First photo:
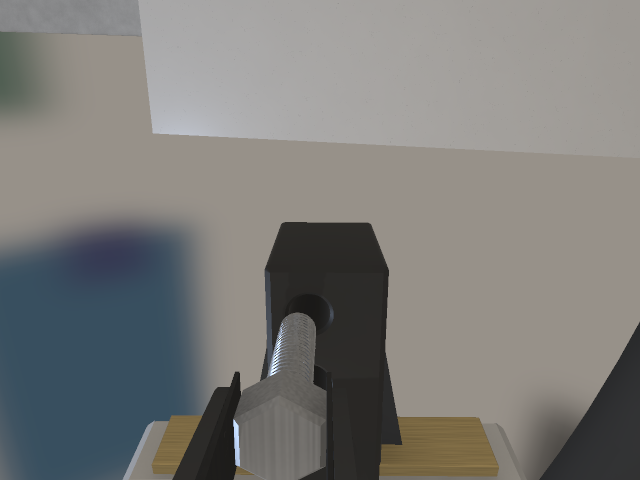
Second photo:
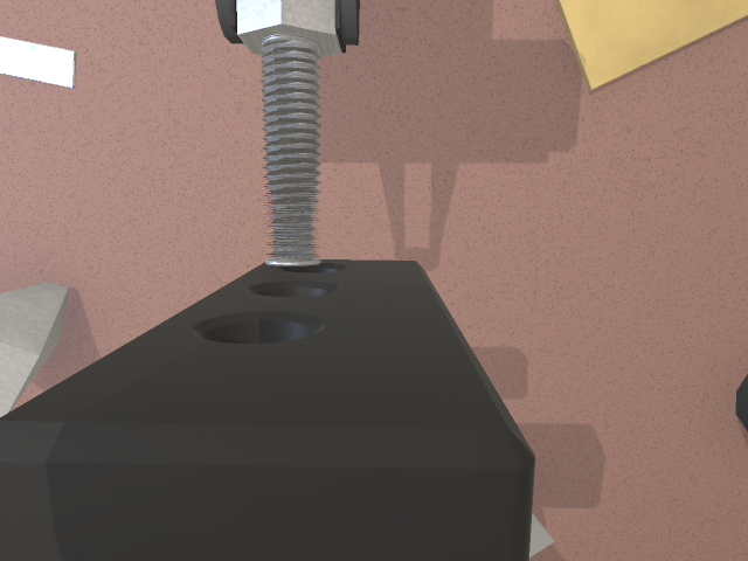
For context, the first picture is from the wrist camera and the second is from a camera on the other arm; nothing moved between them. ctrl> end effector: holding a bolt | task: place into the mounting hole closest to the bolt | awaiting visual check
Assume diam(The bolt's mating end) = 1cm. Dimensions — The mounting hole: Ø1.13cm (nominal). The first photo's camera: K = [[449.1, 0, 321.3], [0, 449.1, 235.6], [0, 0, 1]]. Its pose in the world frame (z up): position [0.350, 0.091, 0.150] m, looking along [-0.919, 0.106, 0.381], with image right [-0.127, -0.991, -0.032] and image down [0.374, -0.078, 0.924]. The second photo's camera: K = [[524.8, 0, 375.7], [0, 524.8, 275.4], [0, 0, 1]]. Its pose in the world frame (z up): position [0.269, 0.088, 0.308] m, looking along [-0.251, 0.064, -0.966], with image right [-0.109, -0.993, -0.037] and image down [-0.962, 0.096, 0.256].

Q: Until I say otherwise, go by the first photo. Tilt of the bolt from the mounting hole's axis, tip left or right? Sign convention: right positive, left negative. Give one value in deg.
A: +1
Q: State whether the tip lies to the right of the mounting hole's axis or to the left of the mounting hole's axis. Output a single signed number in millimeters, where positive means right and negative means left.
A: -2.7
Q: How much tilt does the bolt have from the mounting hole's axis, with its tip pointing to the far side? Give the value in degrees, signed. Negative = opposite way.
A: +3
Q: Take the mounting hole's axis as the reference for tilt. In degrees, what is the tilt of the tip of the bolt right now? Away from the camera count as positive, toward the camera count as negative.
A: +3°
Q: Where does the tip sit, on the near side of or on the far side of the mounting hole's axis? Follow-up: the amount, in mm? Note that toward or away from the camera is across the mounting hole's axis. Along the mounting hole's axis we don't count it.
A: far side, 4.0 mm
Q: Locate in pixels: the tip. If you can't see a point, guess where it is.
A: [298, 328]
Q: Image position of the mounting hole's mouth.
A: [309, 314]
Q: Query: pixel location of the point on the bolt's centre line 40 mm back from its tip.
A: [283, 422]
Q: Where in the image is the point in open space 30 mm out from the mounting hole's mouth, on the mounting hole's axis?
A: [304, 380]
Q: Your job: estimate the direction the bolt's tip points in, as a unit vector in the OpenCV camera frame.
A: [0.01, -0.22, 0.97]
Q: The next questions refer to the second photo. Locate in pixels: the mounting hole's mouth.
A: [313, 267]
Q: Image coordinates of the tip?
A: [293, 264]
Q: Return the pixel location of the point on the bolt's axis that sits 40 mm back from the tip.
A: [290, 25]
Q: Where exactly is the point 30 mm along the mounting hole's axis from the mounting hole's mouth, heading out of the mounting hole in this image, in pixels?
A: [312, 95]
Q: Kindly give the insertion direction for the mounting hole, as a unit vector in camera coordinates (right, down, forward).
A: [-0.01, 0.99, 0.15]
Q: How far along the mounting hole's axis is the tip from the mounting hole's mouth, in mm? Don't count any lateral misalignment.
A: 1.1 mm
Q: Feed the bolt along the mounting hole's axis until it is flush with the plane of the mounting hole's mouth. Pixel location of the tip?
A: [293, 270]
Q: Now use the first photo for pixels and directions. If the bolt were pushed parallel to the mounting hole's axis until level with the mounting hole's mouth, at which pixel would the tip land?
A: [298, 327]
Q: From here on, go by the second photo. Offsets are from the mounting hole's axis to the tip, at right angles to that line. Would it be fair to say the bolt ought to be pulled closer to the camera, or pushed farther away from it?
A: pushed
